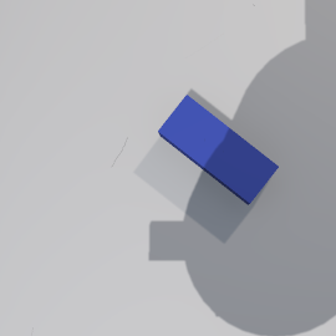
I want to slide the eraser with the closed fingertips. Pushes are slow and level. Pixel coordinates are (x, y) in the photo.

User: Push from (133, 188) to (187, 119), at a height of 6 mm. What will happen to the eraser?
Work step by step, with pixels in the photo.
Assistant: In the photo, it goes mostly up.
The center of mass is at (218, 151).
The push's line passes left of the center of mass.
Pushing up, left of the center of mass, turns it clockwise.
Answer: It slides, and turns clockwise by about 35° (seen from above).
